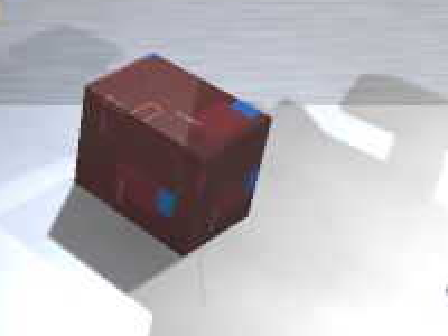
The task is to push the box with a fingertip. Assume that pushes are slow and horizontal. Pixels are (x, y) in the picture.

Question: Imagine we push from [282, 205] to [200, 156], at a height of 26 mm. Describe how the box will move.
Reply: It slides, and turns counterclockwise by about 10° (seen from above).
